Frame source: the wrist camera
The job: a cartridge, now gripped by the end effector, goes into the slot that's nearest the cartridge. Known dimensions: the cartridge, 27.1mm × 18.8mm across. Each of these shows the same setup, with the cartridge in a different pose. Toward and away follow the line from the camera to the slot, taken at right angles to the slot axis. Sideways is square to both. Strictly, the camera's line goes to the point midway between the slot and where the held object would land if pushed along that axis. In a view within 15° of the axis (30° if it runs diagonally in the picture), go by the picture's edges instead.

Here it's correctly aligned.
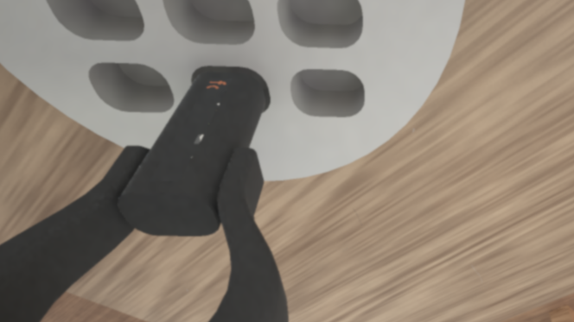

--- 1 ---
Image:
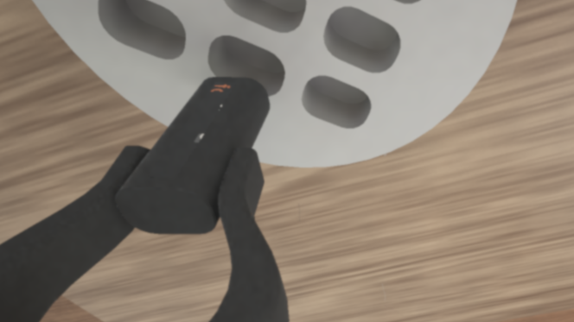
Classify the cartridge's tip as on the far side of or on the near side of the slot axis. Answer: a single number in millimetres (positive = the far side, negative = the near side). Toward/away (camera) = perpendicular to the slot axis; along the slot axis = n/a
9
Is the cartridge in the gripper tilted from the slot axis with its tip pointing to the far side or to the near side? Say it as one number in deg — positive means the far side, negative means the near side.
1
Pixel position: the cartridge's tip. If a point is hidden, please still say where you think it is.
(236, 98)
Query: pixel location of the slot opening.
(247, 67)
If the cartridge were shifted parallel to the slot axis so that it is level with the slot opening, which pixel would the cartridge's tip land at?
(242, 85)
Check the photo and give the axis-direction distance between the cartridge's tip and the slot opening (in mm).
11 mm

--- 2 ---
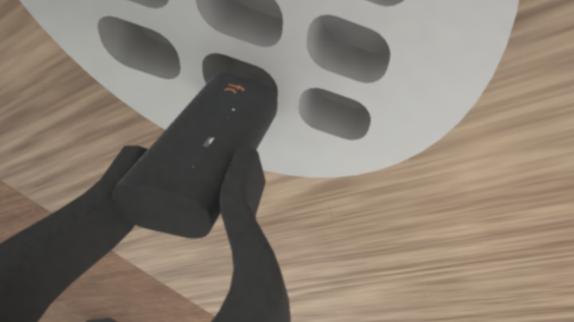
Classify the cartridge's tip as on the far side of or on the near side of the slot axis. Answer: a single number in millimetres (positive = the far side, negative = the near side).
4
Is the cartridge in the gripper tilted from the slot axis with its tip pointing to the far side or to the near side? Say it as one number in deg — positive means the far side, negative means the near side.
8
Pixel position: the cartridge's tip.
(244, 97)
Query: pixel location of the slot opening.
(240, 83)
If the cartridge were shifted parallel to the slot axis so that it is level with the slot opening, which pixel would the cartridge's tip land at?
(246, 95)
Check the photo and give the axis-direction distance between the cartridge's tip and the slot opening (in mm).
2 mm
